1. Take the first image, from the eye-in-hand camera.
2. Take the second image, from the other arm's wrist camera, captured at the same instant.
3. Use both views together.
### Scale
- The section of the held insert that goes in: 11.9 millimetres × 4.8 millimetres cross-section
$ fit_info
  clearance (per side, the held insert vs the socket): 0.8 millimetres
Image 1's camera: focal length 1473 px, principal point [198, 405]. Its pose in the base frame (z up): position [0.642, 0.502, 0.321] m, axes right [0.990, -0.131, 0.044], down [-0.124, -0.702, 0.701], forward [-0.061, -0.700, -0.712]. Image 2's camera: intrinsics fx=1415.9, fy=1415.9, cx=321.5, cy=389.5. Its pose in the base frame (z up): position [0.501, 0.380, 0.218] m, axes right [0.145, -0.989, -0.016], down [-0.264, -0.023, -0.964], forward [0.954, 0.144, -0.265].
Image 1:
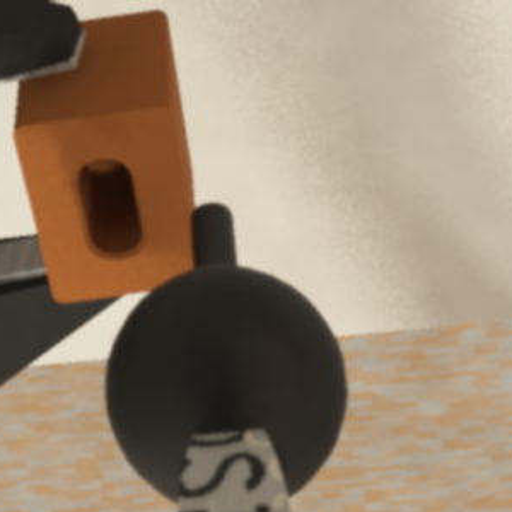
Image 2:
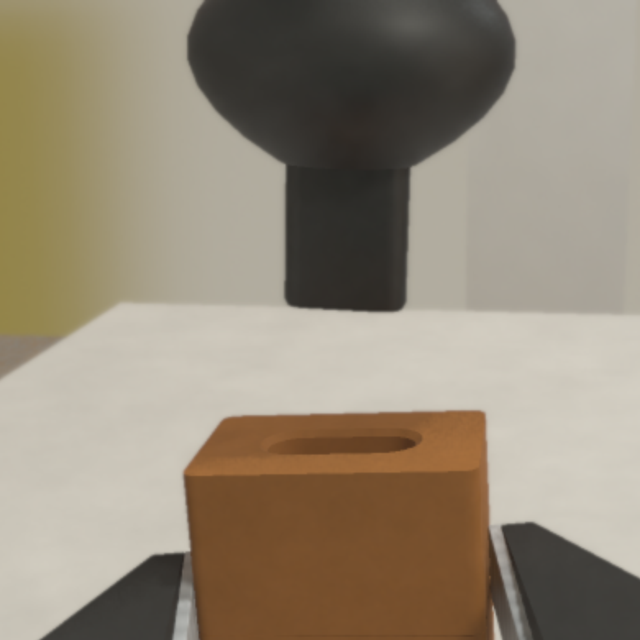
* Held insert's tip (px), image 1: [214, 241]
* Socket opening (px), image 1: [110, 210]
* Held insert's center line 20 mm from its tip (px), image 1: [224, 365]
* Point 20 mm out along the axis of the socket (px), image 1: [109, 313]
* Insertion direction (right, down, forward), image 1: [-0.04, -0.66, 0.75]
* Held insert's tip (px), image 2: [345, 305]
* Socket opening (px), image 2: [341, 441]
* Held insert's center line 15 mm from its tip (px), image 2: [348, 150]
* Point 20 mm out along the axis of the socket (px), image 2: [326, 222]
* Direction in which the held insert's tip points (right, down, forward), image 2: [-0.02, 0.96, 0.27]
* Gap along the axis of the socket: 10.1 mm
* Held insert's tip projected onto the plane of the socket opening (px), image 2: [351, 405]
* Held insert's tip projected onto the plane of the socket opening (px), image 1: [210, 192]

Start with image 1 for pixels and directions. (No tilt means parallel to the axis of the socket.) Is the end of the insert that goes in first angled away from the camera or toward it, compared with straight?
toward

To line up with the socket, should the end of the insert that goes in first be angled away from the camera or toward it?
away

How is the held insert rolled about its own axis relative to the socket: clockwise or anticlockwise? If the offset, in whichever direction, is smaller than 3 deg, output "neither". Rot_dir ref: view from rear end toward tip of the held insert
neither

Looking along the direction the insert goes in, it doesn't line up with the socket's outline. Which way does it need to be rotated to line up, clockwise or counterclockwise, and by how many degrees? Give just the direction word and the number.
counterclockwise 2

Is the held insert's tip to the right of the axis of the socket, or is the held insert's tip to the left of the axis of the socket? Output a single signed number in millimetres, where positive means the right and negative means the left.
11.9

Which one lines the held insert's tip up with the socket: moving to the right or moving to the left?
Left

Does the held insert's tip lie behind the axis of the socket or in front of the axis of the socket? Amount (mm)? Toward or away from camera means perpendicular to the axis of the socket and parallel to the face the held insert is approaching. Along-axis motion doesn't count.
2.0 mm in front

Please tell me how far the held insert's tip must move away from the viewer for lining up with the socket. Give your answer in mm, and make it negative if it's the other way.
2.0

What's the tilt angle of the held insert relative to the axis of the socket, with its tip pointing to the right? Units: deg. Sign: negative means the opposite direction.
0
